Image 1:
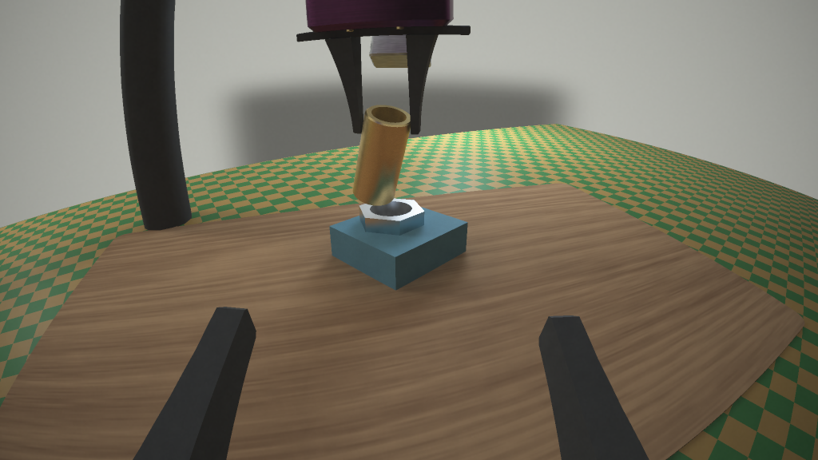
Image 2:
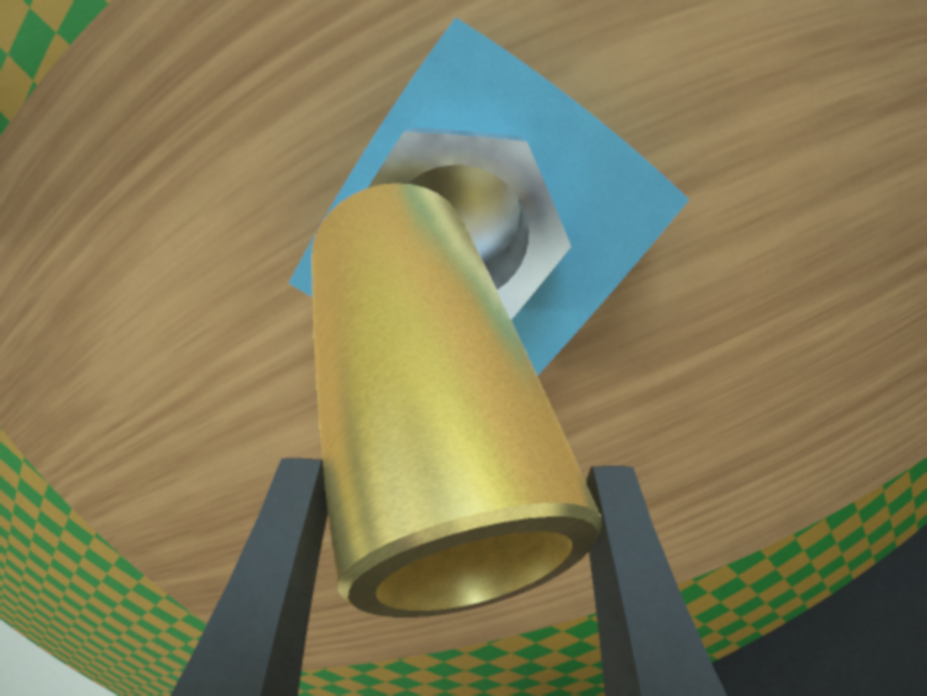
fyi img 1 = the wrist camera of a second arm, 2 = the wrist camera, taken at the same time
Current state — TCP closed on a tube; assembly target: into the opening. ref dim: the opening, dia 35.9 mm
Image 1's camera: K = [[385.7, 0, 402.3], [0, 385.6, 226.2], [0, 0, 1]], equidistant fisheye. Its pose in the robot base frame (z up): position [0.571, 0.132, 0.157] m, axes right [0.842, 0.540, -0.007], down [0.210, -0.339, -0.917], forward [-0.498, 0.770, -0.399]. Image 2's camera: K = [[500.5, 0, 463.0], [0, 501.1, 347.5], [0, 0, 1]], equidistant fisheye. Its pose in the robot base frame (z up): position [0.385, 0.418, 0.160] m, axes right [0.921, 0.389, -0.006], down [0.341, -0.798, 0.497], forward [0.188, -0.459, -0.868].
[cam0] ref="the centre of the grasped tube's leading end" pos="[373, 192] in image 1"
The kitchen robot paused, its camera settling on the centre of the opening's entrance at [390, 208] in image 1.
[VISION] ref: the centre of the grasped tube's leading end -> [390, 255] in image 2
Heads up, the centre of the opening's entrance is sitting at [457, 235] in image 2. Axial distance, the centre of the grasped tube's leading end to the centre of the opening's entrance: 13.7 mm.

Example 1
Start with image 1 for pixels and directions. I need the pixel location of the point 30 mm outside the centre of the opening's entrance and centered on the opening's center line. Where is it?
[390, 174]
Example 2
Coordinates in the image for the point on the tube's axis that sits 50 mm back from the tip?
[383, 141]
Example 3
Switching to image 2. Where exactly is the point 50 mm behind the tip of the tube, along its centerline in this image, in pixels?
[437, 437]
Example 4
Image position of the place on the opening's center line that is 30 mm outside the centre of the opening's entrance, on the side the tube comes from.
[454, 281]
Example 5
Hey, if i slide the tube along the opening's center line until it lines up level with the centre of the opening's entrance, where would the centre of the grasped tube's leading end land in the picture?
[398, 236]
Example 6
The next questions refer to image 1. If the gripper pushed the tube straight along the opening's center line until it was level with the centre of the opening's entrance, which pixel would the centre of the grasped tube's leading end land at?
[374, 207]
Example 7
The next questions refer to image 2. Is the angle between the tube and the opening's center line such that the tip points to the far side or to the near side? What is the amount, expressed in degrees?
near side, 12°
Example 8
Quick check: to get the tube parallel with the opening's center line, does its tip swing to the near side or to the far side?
far side
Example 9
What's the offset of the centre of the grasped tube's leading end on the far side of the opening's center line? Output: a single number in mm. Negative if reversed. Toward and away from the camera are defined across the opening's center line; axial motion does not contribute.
3.8
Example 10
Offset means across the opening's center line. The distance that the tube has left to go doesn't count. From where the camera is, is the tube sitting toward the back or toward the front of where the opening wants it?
back
